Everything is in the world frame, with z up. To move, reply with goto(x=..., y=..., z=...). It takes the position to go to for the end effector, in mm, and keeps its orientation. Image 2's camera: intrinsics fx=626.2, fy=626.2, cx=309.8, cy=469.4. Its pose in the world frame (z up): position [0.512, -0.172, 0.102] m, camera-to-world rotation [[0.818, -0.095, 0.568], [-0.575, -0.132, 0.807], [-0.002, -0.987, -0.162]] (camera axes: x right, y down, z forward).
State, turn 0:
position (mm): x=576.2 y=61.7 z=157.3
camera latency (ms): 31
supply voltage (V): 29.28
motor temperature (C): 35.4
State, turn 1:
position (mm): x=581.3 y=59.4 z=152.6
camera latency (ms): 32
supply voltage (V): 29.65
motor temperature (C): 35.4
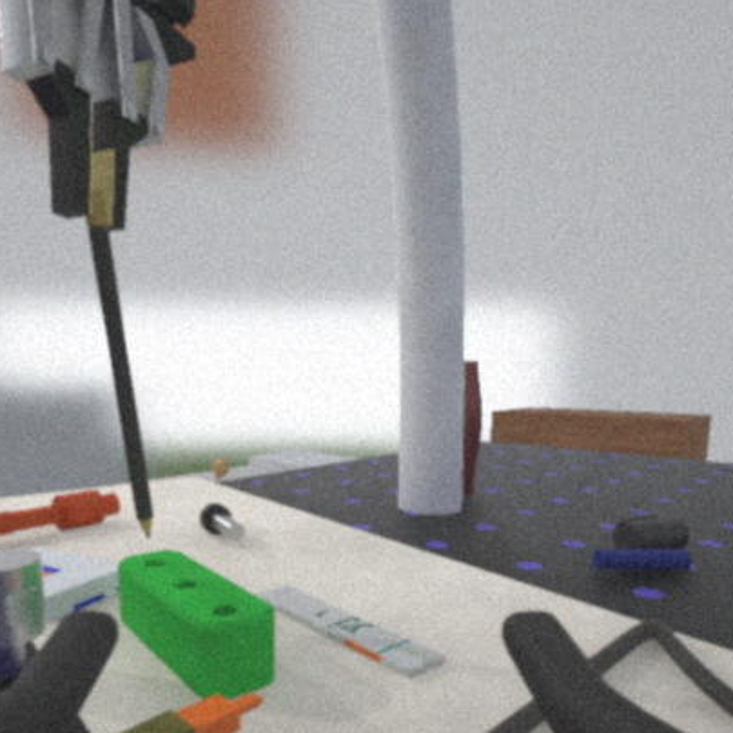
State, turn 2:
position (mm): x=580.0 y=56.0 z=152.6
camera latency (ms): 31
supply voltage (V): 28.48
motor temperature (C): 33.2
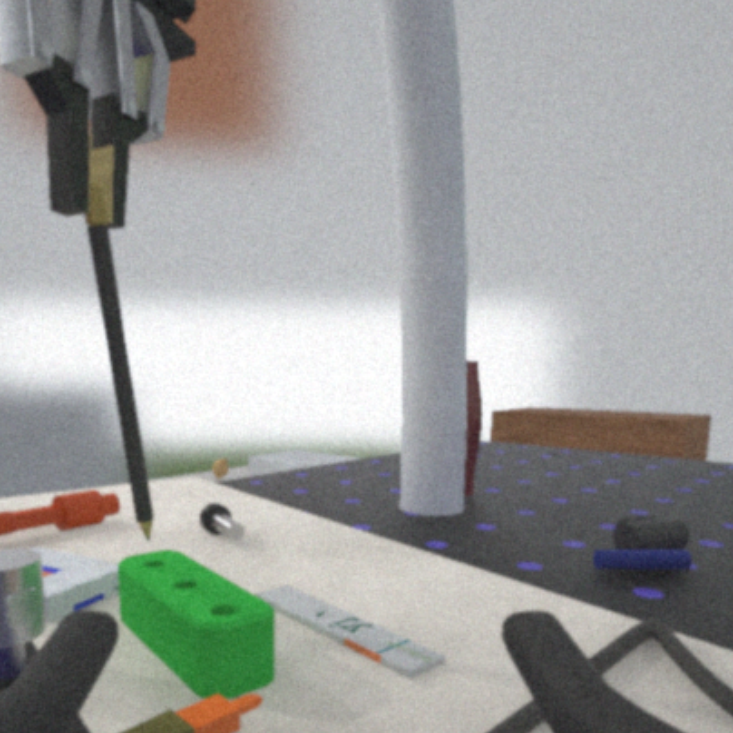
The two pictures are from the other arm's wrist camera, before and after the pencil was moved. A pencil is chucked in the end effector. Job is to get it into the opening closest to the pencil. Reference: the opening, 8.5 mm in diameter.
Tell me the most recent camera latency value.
31 ms
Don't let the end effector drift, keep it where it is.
goto(x=580.0, y=56.0, z=152.6)
